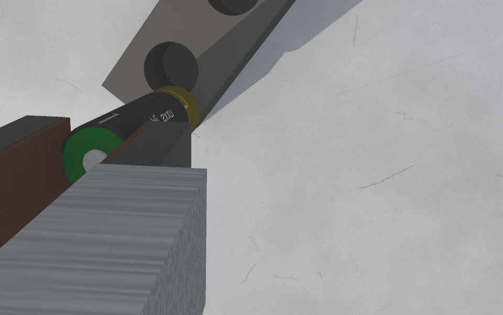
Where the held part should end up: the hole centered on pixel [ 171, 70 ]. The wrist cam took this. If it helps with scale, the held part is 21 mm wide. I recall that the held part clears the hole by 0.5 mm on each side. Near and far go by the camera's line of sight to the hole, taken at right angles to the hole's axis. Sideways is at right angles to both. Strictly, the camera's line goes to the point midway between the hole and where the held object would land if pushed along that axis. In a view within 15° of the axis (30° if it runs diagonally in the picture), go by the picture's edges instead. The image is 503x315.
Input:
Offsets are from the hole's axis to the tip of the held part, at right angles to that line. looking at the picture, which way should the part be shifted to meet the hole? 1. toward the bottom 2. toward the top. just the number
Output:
2

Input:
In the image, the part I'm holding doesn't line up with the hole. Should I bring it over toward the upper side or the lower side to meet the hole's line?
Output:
upper

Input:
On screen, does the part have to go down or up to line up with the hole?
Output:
Up
